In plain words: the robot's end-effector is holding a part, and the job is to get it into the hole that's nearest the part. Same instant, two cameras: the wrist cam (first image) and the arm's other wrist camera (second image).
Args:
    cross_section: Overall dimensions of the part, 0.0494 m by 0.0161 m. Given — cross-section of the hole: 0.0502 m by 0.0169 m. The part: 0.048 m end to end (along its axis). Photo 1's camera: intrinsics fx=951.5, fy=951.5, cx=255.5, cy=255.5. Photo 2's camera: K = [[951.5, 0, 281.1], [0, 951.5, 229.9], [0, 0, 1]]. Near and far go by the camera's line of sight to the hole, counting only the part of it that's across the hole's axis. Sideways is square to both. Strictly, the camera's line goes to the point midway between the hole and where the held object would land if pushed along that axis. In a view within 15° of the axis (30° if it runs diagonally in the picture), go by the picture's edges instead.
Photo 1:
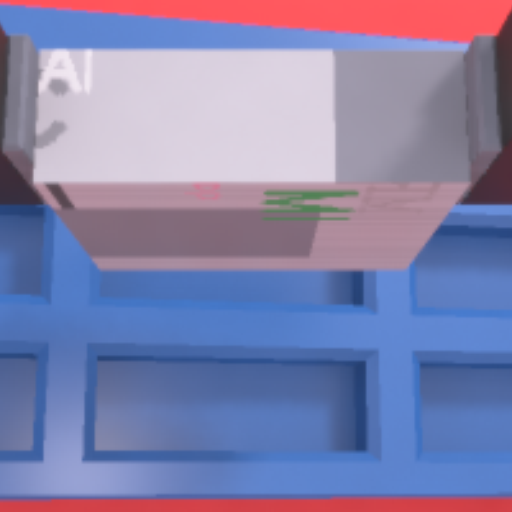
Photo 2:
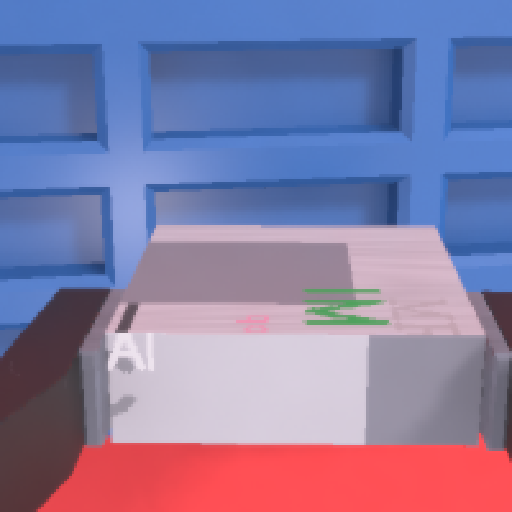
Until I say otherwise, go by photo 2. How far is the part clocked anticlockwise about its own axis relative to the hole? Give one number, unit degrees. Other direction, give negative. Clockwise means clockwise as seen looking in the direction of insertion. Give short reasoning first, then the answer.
Across its leading end, its midline runs from [158, 267] to [433, 269]
Matched to the hole, that would run from [158, 267] to [433, 269]
So it's rolled about 0°
Final answer: 0

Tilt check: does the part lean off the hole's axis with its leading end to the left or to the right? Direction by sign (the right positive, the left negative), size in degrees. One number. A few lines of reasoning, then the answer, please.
Leading end at [295, 268]
30 mm back along its center line: [295, 336]
If it were straight, that would be at [330, 333]
The difference has a component of 32.1 px to the left
At about 6.66 px/mm, that's 32.1 / 6.66 = 4.8 mm
Its back end leans asin(4.8 / 30) = 9° that way, so its leading end points to the right
Final answer: +9
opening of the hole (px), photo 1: [237, 255]
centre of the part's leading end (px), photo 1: [253, 221]
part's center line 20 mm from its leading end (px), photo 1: [252, 186]
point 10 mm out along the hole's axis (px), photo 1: [245, 242]
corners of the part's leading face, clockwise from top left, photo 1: [103, 174], [402, 174], [405, 269], [100, 269]
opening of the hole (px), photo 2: [280, 229]
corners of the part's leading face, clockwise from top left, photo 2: [156, 225], [435, 226], [430, 311], [160, 309]
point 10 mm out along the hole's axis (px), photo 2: [288, 244]
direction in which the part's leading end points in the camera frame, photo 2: [0.02, -0.30, 0.95]
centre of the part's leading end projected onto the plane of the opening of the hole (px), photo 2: [274, 229]
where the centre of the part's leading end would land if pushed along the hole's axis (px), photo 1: [230, 255]
